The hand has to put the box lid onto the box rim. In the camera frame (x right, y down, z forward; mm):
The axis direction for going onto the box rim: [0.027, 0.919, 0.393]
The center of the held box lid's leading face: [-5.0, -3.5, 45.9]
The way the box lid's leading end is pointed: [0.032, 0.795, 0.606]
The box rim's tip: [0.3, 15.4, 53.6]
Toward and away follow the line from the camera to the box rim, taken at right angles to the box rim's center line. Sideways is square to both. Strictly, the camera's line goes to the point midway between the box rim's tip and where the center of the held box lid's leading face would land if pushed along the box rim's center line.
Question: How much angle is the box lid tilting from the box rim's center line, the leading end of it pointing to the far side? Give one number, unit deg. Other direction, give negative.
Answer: 14

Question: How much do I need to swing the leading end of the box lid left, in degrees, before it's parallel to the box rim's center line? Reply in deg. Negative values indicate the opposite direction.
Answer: 1

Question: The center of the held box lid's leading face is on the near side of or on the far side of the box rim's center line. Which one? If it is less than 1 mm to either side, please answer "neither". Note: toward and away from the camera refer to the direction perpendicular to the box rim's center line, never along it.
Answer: neither

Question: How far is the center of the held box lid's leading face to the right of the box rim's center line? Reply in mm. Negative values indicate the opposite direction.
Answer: -4.7
